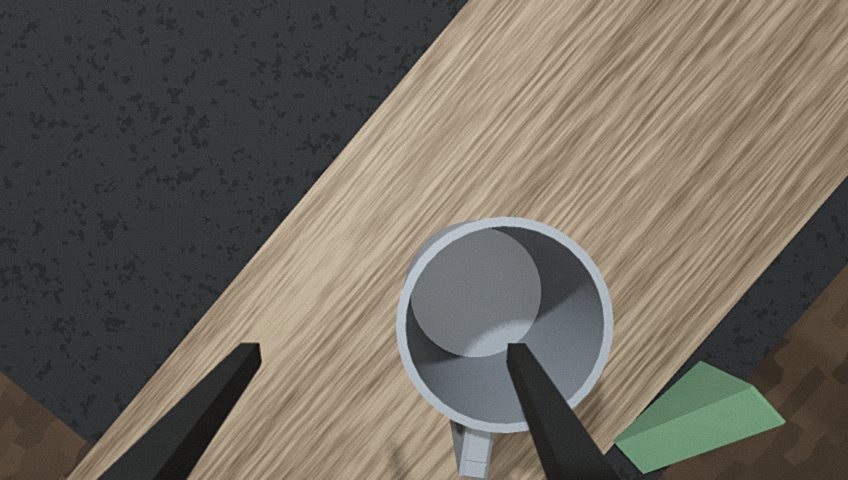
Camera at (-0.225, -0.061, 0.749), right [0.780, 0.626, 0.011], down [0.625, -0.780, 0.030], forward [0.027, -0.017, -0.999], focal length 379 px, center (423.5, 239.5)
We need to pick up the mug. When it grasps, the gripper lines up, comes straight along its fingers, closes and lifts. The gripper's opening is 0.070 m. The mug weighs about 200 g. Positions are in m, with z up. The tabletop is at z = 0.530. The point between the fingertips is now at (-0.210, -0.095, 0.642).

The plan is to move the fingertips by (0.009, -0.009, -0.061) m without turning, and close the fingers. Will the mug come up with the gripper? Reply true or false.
true

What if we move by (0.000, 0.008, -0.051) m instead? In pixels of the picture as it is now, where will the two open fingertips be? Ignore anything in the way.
(324, 297) and (491, 297)
